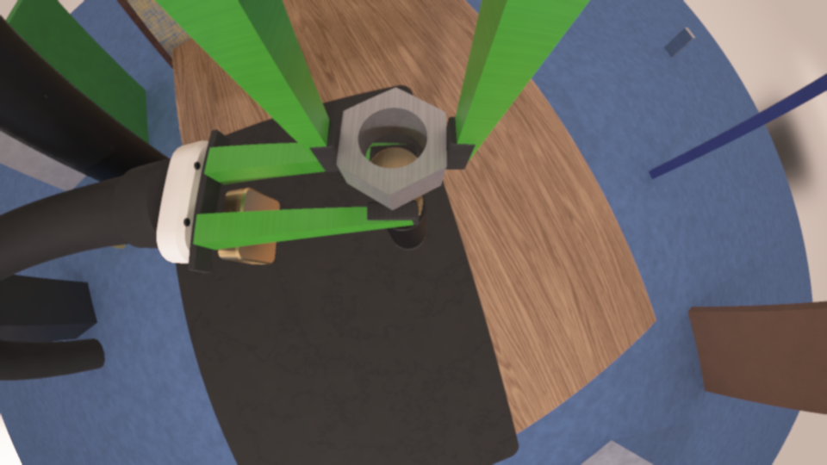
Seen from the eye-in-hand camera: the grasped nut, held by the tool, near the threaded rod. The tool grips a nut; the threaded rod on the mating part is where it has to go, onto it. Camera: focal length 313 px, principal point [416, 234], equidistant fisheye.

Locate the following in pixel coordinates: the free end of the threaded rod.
[393, 170]

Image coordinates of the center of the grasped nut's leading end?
[395, 159]

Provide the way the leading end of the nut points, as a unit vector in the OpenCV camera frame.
[-0.02, 0.17, 0.98]

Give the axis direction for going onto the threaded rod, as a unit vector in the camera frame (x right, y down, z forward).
[0.02, 0.19, 0.98]

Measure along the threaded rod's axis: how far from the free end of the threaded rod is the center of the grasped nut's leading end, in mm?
3 mm

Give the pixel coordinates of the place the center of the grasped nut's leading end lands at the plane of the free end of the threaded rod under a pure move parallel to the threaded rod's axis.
[395, 162]

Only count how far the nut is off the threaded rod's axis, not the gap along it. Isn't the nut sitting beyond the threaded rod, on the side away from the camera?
Yes

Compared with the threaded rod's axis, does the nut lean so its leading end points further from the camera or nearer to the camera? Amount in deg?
Further, 2 degrees

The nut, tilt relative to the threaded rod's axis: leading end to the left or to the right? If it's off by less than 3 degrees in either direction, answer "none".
none

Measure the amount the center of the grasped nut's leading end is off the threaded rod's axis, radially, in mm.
4 mm
